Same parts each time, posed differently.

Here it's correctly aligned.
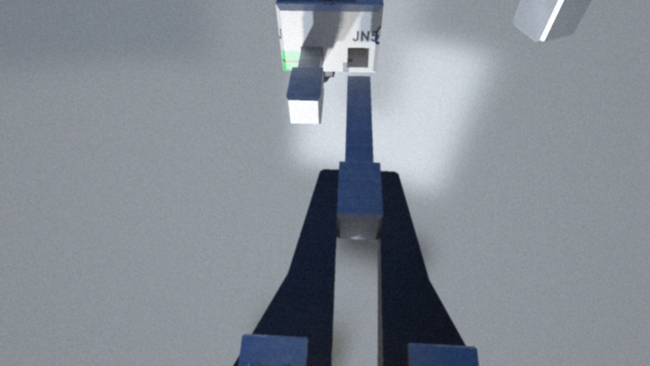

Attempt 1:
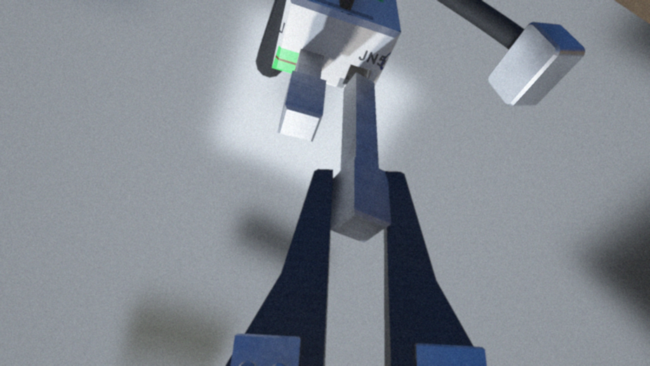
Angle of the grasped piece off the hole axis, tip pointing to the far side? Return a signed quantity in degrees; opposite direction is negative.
-1
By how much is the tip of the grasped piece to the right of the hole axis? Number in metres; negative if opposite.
+0.0006
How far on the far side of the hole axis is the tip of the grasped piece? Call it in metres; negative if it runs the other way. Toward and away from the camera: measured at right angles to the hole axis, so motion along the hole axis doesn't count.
+0.0015
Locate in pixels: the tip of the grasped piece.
(359, 85)

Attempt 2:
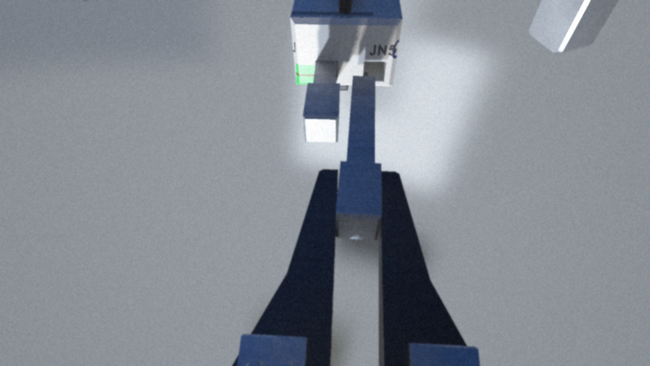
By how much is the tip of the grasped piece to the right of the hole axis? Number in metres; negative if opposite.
-0.0049
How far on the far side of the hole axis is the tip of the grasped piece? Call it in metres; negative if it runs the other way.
-0.0017
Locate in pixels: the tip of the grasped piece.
(363, 85)

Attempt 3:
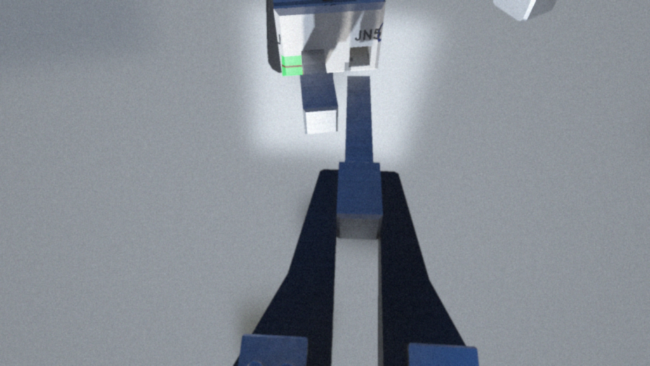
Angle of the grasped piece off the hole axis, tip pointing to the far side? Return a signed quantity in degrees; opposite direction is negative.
+5
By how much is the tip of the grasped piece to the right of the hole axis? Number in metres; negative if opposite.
-0.0039
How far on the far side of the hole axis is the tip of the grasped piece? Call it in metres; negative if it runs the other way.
+0.0006
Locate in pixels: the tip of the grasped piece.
(358, 85)

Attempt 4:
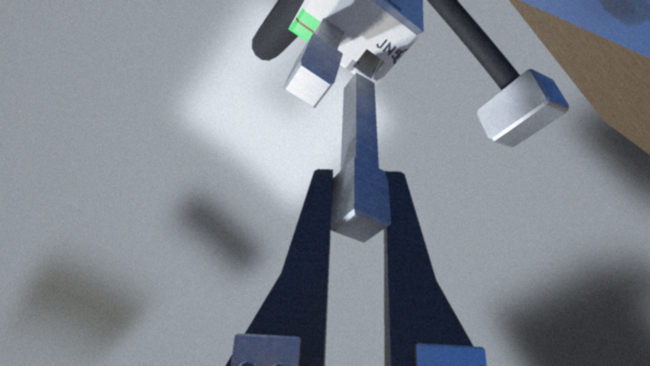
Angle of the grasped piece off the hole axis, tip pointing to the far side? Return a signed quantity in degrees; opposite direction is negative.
-3
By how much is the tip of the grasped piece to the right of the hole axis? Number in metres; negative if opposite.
-0.0025
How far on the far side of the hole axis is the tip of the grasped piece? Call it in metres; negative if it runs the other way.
+0.0056
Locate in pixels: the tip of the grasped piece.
(359, 85)

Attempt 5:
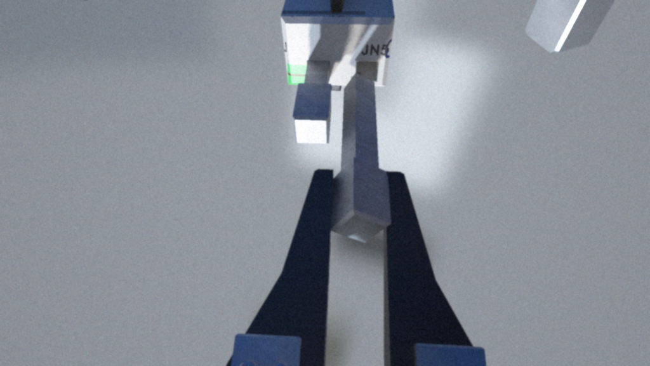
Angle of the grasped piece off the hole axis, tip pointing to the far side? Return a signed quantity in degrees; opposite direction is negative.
0
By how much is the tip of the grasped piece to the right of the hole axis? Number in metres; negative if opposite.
-0.0035
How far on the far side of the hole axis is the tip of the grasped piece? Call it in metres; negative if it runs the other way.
+0.0001
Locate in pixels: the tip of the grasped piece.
(359, 85)

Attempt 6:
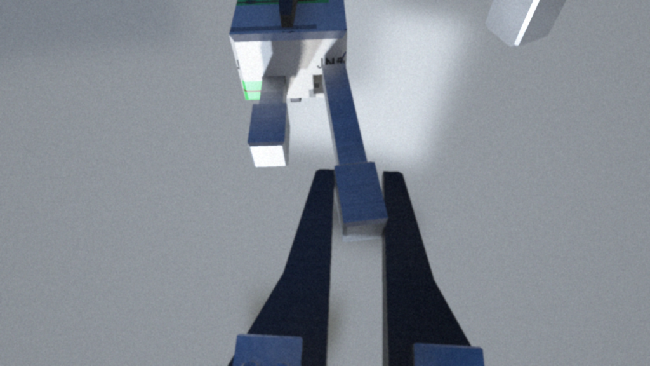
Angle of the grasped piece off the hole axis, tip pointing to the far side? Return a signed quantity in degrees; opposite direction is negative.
-4
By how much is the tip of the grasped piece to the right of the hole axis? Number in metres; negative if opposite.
+0.0038
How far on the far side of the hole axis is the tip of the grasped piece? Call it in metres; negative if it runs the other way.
-0.0071
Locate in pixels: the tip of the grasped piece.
(333, 73)

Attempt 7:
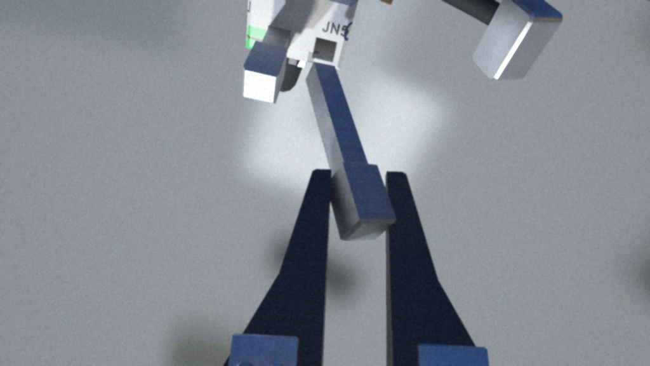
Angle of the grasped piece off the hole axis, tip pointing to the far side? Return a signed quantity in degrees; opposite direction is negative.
-9
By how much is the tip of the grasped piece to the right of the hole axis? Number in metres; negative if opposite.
-0.0003
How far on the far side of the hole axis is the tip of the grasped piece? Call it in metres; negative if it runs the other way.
-0.0016
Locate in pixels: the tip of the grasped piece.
(319, 72)
